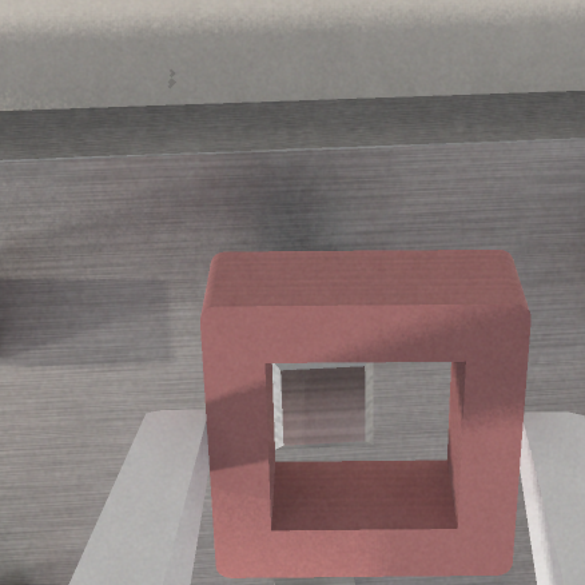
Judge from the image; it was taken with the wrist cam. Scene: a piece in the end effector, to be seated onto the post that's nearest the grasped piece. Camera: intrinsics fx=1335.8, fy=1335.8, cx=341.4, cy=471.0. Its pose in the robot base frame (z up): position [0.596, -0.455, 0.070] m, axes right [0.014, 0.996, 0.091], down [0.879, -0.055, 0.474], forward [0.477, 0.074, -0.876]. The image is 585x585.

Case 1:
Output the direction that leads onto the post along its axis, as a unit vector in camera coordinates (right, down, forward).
[-0.09, -0.47, 0.88]
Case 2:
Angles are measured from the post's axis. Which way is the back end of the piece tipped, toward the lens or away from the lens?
Away from the lens
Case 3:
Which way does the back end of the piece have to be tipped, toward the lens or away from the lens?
Toward the lens
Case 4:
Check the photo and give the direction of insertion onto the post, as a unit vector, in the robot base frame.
[0.00, 0.00, -1.00]
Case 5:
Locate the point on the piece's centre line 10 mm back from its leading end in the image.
(364, 439)
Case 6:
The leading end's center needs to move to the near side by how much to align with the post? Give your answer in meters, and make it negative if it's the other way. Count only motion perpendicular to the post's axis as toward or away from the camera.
-0.0070
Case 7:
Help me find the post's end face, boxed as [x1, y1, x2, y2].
[280, 366, 365, 445]
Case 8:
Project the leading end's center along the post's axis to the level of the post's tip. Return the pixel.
(349, 335)
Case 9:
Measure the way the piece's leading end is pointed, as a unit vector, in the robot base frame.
[-0.05, 0.08, -1.00]
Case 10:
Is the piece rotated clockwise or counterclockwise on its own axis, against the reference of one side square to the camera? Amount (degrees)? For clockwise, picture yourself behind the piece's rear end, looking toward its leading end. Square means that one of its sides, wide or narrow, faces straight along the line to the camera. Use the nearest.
clockwise, 2.9°
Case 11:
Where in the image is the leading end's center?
(361, 384)
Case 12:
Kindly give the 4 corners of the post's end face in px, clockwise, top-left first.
(280, 370), (364, 366), (365, 441), (283, 445)
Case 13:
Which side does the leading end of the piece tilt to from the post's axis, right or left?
right
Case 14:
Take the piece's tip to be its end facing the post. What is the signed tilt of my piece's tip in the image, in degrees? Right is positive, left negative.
5.0°
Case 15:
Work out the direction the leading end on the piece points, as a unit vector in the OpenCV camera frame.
[-0.01, -0.52, 0.86]
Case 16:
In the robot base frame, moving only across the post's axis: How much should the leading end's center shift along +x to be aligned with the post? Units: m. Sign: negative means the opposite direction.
+0.0075
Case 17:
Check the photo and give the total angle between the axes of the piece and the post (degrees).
5.3°
